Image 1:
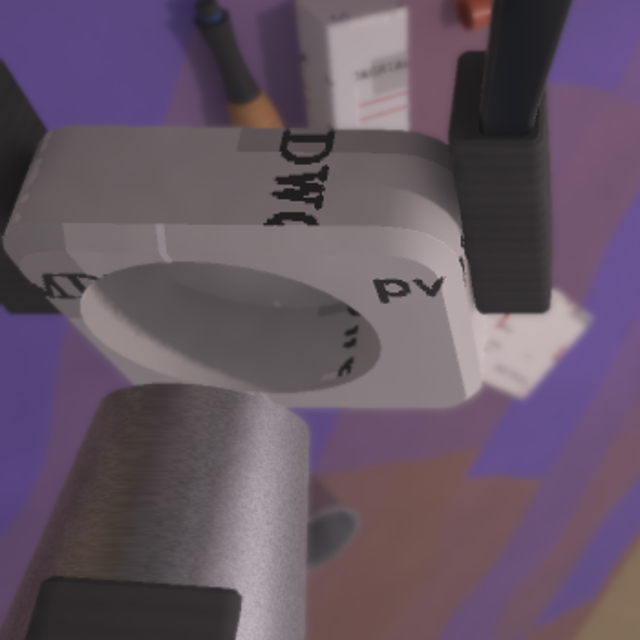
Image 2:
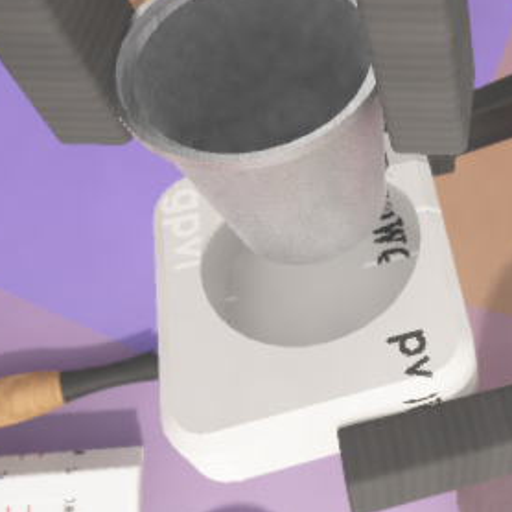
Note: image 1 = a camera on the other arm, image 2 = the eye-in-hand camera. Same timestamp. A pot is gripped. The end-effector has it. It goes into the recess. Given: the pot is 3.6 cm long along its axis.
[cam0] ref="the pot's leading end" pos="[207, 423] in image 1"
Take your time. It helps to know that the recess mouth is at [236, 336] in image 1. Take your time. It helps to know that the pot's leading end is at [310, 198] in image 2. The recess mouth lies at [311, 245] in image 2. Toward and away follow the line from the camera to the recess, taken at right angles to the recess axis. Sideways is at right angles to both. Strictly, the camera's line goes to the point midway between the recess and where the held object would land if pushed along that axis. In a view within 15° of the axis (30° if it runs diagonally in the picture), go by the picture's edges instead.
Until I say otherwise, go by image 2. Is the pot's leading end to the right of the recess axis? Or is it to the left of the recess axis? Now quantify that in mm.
2.7 mm right
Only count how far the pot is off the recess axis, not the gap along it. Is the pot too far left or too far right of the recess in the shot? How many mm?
Right, 2.7 mm
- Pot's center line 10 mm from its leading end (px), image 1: [189, 503]
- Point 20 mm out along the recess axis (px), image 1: [205, 483]
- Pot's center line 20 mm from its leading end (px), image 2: [281, 124]
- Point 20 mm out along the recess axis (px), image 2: [284, 181]
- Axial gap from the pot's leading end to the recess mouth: 13.4 mm
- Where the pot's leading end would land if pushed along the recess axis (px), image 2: [326, 240]
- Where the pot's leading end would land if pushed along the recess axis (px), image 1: [228, 326]
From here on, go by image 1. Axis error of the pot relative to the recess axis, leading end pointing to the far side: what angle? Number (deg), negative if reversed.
0
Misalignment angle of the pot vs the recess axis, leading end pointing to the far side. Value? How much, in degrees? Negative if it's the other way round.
0
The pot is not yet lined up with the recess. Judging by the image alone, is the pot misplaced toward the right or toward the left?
Toward the left
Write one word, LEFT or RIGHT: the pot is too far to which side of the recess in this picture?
LEFT
